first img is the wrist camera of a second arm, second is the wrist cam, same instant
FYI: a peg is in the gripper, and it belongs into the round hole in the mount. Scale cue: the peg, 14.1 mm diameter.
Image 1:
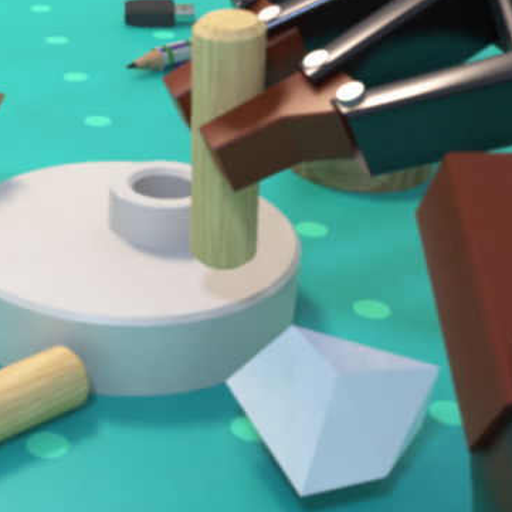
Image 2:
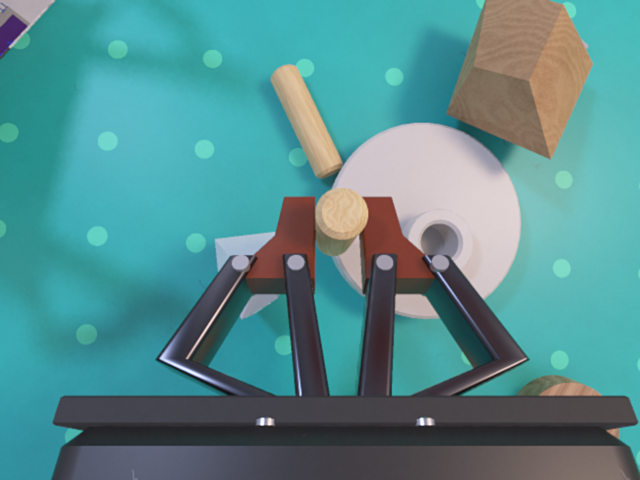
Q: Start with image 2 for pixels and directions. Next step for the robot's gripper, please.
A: Tilt the peg's tail end 3° to the right and 4° toward the bottom of the picture, pivoting on its tip. Move the peg 44.9 mm to the right and 1.1 mm toward the bottom of the picture. Then guide it straight in.
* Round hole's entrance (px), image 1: (164, 183)
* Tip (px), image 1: (223, 256)
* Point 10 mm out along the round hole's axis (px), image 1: (167, 146)
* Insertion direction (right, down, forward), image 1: [0.01, 0.88, 0.48]
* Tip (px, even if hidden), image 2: (333, 239)
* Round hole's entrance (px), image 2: (440, 242)
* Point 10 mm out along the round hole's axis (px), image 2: (450, 241)
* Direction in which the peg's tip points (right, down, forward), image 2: [-0.02, 0.15, 0.99]
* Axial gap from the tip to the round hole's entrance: 3.0 mm
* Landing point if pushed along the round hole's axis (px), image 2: (332, 239)
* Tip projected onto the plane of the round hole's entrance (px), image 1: (222, 268)
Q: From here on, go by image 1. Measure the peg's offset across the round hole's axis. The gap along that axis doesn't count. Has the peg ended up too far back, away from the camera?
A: No
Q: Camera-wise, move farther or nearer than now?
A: Farther
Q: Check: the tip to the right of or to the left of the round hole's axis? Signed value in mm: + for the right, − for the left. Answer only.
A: 14.6
